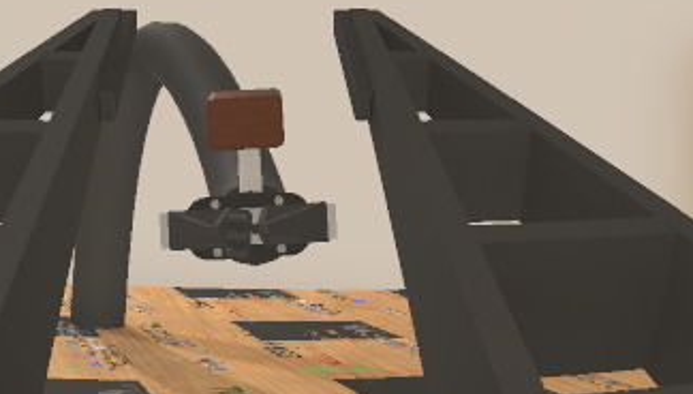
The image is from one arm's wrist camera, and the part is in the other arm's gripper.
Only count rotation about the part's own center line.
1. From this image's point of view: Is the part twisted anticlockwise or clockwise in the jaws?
Clockwise
